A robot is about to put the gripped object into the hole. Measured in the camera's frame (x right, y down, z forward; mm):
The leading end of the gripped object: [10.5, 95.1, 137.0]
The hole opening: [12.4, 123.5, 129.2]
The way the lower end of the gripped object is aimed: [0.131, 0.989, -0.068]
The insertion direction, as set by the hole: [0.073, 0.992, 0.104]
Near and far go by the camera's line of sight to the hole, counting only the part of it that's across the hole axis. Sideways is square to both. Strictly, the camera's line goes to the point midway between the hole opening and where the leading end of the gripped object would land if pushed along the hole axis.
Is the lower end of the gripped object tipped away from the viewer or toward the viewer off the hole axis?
Toward
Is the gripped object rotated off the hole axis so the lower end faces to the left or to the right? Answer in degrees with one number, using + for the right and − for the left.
4
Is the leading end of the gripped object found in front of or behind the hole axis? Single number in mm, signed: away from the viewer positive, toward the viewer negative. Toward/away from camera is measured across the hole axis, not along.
10.7
